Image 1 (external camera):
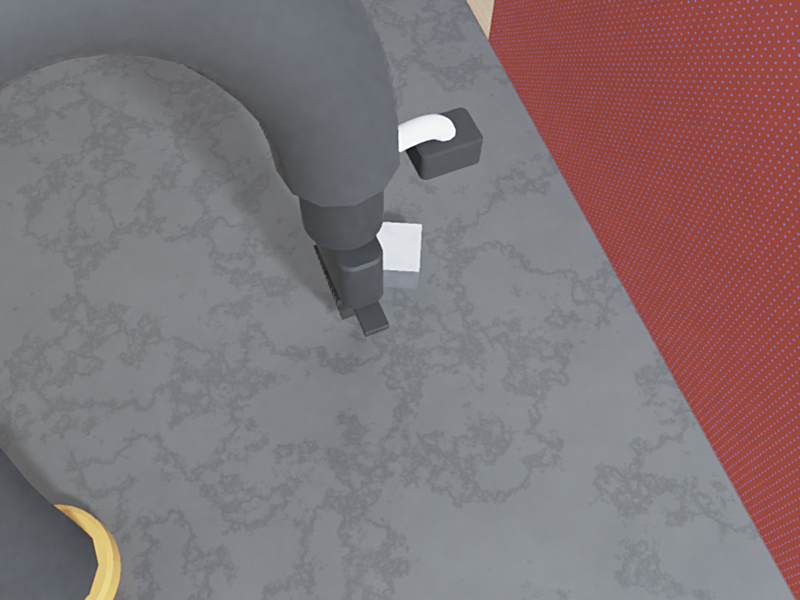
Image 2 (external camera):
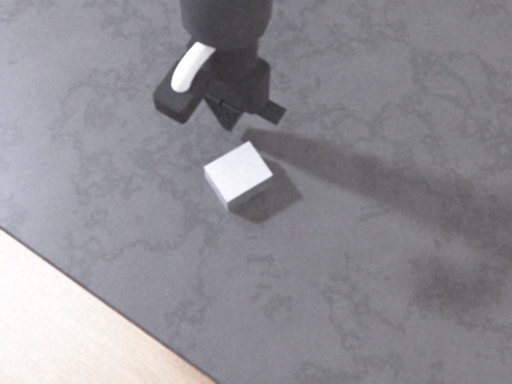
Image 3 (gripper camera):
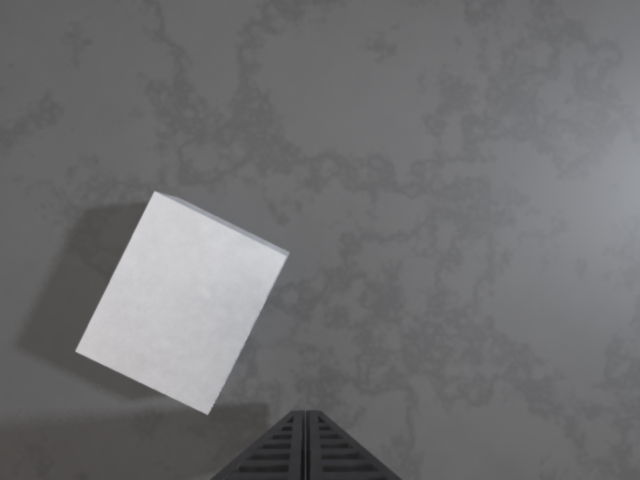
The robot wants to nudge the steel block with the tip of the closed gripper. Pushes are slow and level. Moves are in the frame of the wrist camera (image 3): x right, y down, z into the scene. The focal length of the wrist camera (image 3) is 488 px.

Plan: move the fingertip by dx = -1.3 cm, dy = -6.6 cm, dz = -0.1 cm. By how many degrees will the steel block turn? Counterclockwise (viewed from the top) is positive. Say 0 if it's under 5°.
26

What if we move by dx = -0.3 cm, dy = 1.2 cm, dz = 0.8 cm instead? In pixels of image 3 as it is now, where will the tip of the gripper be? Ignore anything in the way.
[298, 460]

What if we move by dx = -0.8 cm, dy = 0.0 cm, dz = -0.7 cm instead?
[278, 446]

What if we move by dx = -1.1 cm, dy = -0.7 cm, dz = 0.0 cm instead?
[271, 414]

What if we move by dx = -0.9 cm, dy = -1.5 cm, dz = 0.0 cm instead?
[277, 391]

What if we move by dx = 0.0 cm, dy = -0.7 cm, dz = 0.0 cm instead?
[305, 416]

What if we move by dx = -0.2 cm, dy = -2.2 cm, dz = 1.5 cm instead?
[302, 358]
